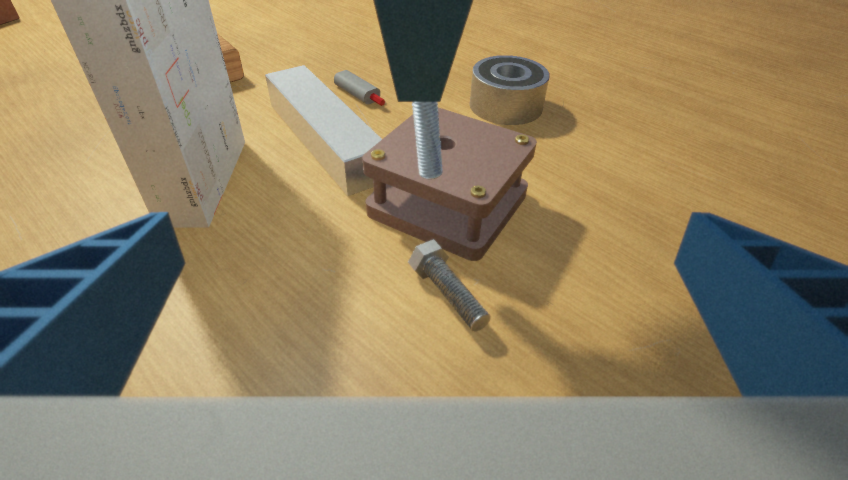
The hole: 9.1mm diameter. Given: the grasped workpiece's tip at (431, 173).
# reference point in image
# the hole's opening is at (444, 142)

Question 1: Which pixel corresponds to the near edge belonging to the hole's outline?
(443, 148)
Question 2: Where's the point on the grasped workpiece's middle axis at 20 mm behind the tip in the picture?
(426, 118)
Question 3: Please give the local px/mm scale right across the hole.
2.5
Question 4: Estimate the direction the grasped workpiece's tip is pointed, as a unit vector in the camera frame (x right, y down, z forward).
[0.08, 0.77, 0.64]
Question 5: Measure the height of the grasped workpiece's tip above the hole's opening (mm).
9 mm
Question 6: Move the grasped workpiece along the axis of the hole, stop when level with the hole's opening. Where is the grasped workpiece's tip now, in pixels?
(430, 194)
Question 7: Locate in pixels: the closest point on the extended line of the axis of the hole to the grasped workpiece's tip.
(445, 122)
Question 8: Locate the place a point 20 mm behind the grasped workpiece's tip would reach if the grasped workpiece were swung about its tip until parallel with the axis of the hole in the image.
(433, 120)
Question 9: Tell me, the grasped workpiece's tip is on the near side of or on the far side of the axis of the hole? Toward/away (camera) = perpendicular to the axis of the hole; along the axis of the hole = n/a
near side
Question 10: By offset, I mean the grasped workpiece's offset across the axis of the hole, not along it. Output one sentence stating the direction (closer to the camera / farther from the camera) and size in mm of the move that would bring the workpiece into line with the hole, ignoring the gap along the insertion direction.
Move it 33 mm farther from the camera.
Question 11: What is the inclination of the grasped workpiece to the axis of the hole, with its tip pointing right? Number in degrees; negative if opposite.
6
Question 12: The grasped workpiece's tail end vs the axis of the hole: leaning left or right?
left
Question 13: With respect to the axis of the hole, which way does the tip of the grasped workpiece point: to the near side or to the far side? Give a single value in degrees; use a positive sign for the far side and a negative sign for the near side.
-4
